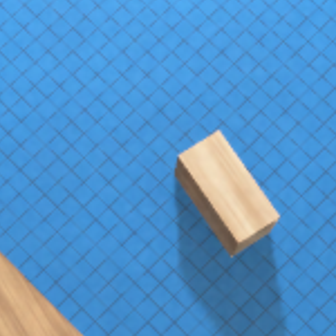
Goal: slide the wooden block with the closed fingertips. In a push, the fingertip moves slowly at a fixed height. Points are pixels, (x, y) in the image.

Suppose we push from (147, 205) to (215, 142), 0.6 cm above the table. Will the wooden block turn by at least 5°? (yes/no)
yes
